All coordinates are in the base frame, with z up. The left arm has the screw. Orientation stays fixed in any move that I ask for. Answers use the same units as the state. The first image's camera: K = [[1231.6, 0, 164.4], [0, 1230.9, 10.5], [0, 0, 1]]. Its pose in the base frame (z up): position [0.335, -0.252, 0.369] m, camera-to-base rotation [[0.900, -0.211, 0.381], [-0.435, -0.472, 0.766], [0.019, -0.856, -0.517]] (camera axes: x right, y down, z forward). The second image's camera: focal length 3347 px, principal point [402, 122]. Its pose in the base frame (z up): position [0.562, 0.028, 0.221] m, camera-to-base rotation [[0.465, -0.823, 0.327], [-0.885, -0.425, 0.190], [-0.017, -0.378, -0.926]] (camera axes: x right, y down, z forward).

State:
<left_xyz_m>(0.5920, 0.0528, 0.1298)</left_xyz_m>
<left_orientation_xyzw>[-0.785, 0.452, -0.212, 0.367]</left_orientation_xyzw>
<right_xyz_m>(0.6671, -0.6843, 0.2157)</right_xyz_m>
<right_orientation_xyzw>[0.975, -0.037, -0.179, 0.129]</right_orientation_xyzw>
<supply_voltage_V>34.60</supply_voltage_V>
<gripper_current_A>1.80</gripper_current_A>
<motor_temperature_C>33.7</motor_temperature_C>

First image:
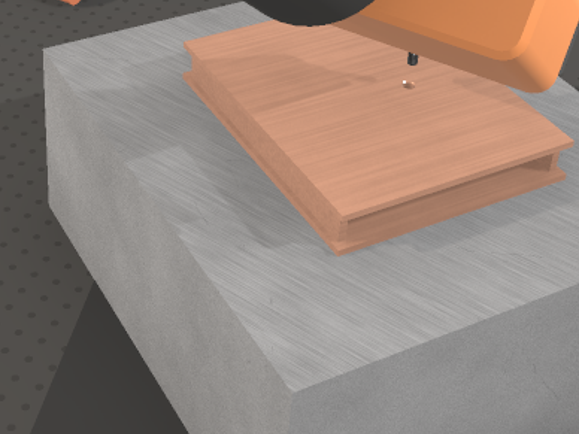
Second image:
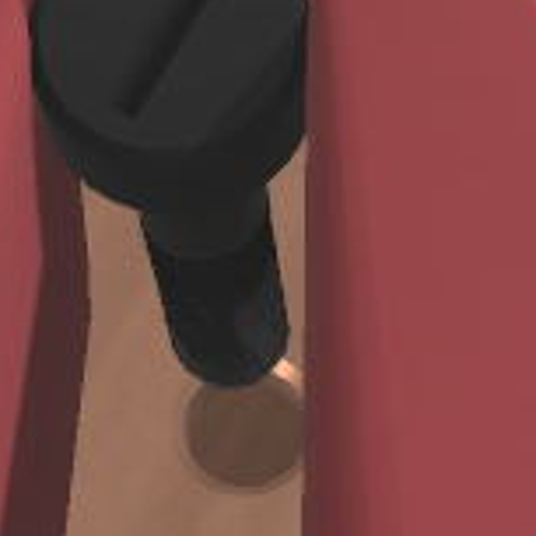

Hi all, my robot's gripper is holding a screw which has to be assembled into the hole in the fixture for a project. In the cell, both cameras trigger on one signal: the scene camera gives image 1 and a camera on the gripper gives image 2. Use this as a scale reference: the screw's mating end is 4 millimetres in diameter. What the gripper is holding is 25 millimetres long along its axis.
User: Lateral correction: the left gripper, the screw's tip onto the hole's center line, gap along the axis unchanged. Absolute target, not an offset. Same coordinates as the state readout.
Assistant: (0.5919, 0.0529, 0.1298)
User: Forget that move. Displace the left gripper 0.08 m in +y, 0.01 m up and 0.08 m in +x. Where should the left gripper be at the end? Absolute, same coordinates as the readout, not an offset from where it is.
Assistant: (0.6720, 0.1328, 0.1398)
